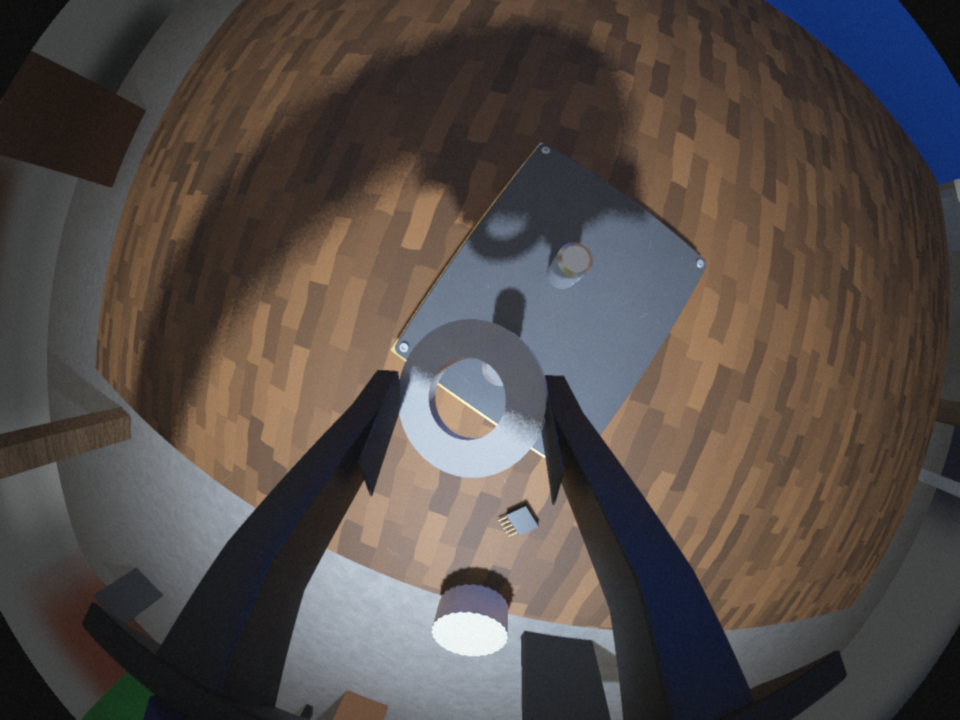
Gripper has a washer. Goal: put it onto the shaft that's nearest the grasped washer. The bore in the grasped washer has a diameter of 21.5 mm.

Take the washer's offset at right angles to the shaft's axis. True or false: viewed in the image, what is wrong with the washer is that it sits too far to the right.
False
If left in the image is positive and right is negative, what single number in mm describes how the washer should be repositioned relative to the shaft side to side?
-7 mm
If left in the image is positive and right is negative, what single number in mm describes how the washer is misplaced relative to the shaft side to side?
+7 mm
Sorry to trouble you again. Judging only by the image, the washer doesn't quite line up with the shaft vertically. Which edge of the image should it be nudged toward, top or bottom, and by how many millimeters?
Top, 3 mm
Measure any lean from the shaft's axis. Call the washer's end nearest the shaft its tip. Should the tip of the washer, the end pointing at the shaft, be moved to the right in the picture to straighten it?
No
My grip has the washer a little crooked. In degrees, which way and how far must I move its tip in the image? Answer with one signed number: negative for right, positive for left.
15°
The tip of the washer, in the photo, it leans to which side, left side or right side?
right
